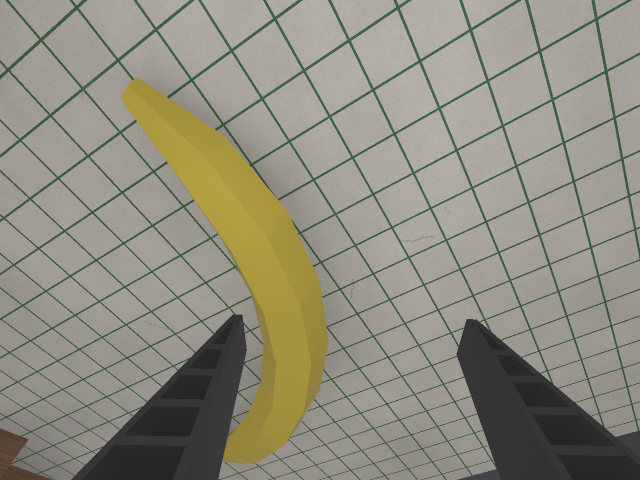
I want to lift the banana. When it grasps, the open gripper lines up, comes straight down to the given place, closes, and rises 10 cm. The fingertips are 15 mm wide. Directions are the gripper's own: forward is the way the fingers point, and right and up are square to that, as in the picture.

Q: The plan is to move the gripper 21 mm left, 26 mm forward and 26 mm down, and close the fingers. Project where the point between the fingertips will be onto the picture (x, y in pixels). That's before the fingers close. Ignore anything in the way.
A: (294, 335)

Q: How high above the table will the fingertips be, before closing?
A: 9 mm

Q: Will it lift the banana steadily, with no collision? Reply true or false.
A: true

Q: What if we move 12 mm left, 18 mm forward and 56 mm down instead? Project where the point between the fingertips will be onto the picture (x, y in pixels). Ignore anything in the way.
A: (315, 397)

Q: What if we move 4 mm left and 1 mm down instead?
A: (338, 336)
